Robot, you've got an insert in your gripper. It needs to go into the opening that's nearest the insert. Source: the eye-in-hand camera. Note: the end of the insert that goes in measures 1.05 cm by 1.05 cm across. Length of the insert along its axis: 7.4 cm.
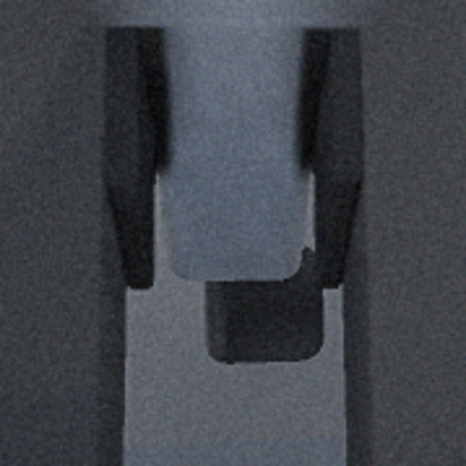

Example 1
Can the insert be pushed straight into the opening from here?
Not yet. Tilt the insert's back end 5° to the left, pivoting on its tip. Then slide it straight in.
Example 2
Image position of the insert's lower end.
[234, 216]
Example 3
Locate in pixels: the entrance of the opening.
[263, 303]
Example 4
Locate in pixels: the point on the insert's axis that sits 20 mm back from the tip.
[234, 124]
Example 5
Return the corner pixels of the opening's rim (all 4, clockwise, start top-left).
[204, 249], [322, 244], [325, 360], [204, 365]
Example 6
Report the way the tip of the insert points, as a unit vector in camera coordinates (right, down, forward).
[-0.08, 0.35, 0.93]
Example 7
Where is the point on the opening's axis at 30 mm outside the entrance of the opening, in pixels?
[233, 204]
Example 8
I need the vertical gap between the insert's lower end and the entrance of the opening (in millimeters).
27.4
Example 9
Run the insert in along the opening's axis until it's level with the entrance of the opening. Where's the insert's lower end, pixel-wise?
[262, 305]
